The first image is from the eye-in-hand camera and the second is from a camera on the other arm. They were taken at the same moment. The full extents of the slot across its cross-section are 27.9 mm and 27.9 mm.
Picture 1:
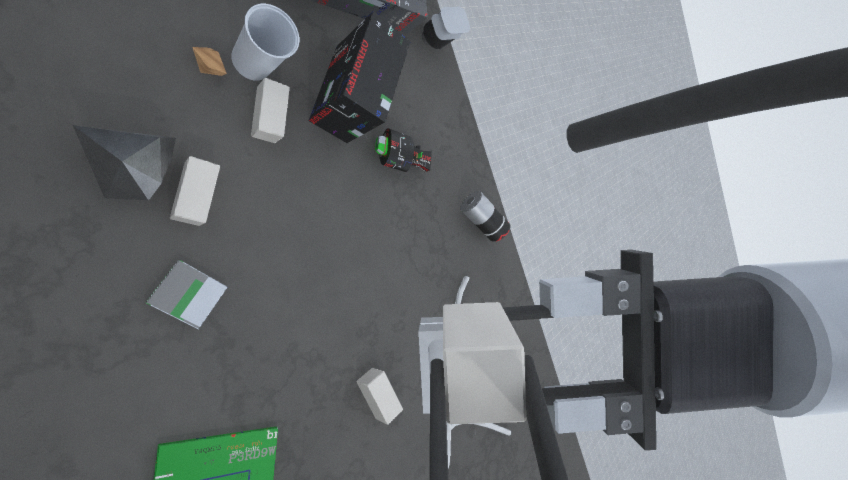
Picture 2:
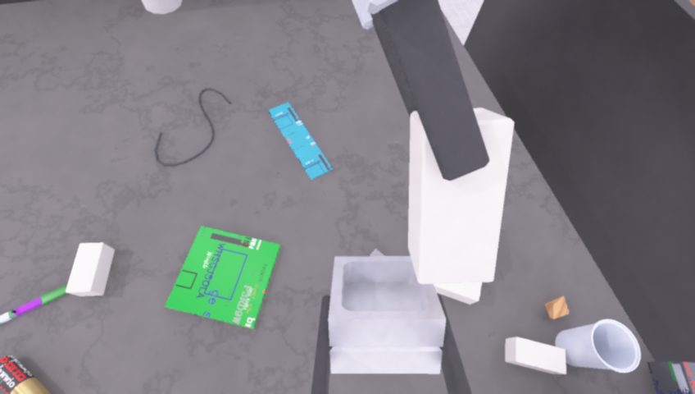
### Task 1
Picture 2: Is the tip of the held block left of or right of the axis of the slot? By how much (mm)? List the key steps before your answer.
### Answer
Tip at [446, 263], slot at [382, 283]
Gap along the axis ≈ 10.6 mm
Pushed straight in, it lands at [443, 290]
Its miss has a component of 61.8 px right
Scale that way ≈ 3.01 px/mm
Offset = 61.8 / 3.01 = 20.5 mm
Answer: Right, 20.5 mm

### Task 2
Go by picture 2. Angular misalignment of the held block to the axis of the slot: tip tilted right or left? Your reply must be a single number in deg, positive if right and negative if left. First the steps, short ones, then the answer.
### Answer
Tip at [446, 263]
20 mm back along its center line: [450, 207]
If it were straight, that would be at [452, 207]
The difference has a component of 2.2 px left
At about 3.47 px/mm, that's 2.2 / 3.47 = 0.6 mm
Its back end leans asin(0.6 / 20) = 2° that way, so its tip points right
Answer: 2

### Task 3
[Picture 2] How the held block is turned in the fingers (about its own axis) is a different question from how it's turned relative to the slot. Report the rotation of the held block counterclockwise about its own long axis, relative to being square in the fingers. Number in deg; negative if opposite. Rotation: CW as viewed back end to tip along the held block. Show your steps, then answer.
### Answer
Across its tip, its midline runs from [415, 264] to [478, 262]
Square in the fingers, that would run from [415, 264] to [478, 262]
So it's rolled about 0°
Answer: 0

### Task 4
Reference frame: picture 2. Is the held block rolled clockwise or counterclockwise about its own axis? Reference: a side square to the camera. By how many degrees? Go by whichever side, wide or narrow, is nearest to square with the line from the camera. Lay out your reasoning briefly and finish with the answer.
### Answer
Across its tip, its midline runs from [415, 264] to [478, 262]
Square to the camera, that would run from [414, 260] to [480, 267]
So it's rolled about 16° counterclockwise
Answer: Counterclockwise, 16 degrees

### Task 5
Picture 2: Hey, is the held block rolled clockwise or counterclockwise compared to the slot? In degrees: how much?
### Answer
0 degrees
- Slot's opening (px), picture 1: [463, 371]
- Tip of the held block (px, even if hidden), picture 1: [472, 330]
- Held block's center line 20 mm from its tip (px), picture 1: [476, 349]
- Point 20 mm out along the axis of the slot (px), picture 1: [465, 392]
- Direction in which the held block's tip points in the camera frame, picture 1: [0.04, -0.10, 0.99]
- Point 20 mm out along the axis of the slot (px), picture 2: [383, 232]
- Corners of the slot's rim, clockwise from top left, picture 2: [343, 261], [416, 261], [431, 311], [340, 311]
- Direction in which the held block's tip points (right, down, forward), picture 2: [0.05, 0.93, 0.37]
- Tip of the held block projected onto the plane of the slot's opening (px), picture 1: [470, 323]
